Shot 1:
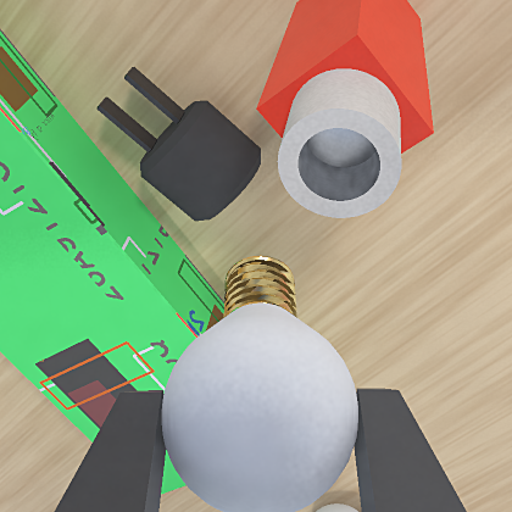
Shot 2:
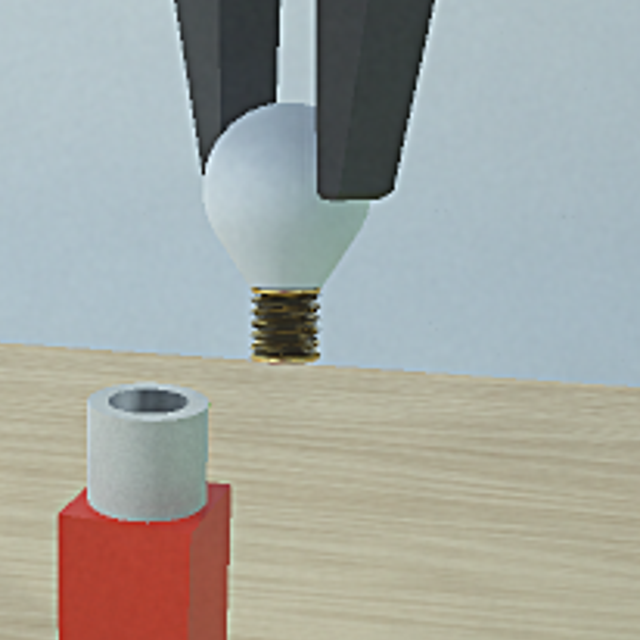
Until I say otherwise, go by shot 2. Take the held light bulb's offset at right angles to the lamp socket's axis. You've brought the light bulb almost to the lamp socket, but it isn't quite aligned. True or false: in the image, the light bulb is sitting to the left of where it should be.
False
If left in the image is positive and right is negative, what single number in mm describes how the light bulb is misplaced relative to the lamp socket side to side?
-22.4 mm
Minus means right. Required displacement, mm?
22.4 mm
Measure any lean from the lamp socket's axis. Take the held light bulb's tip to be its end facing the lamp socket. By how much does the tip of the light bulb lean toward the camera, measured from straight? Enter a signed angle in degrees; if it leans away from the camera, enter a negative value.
9°
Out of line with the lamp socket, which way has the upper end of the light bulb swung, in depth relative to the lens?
Away from the lens
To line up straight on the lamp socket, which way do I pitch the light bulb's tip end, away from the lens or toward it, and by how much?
Away from the lens, 9°
